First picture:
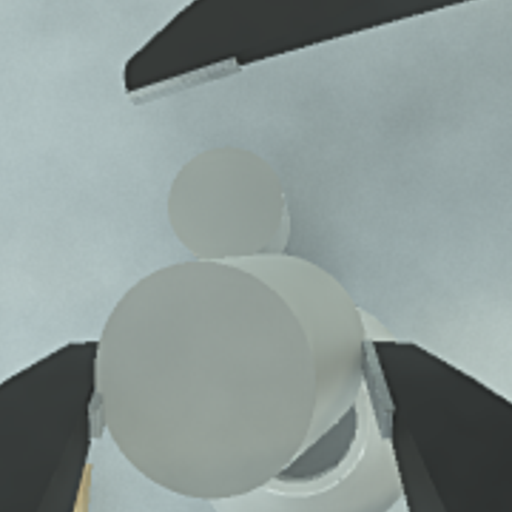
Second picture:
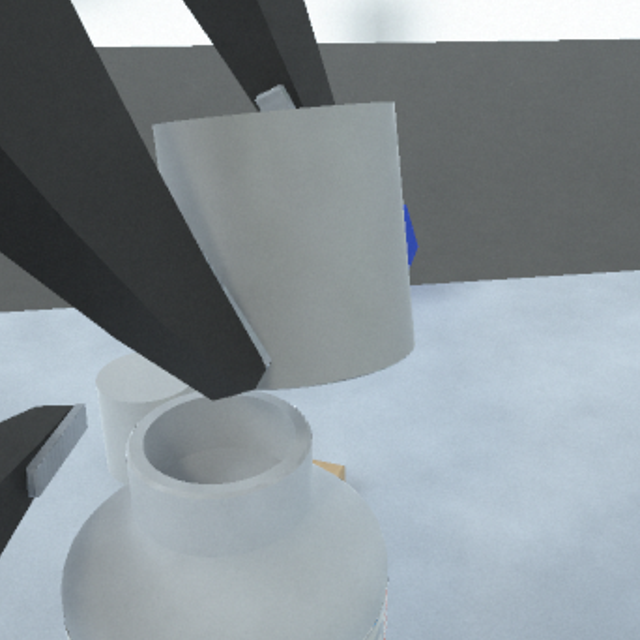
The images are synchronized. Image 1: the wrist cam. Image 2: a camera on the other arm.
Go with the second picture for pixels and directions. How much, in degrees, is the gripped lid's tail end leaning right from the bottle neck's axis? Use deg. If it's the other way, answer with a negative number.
-4.5
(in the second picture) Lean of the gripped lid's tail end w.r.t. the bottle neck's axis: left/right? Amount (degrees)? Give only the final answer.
left, 4.5 degrees
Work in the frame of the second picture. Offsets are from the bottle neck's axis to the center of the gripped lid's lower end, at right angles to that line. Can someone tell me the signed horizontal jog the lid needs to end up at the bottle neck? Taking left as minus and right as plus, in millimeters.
-11.6 mm
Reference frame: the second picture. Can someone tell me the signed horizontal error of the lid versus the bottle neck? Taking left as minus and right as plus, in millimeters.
+11.6 mm
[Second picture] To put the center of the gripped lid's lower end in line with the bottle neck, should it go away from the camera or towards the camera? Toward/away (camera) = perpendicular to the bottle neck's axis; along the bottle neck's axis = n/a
away
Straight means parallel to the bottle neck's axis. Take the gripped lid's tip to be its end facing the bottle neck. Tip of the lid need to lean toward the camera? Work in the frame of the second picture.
No
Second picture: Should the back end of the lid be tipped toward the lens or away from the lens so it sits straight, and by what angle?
Toward the lens, 16.1°
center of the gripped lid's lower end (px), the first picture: [274, 348]
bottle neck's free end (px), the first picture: [294, 419]
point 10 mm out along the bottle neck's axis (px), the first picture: [291, 420]
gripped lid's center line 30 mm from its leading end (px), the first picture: [205, 377]
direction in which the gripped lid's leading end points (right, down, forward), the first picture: [0.33, -0.01, 0.94]
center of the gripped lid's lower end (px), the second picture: [301, 355]
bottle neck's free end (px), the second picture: [220, 436]
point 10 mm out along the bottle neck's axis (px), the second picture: [216, 375]
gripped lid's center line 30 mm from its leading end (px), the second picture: [276, 126]
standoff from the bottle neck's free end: 13.4 mm
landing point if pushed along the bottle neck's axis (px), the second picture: [303, 438]
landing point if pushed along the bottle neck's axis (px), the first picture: [279, 352]
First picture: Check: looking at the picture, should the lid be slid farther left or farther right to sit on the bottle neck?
Farther right
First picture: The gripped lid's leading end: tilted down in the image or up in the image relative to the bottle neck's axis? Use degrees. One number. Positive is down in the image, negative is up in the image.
-9.9
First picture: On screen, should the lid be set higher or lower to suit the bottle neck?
lower
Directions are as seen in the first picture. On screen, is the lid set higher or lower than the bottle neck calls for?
higher
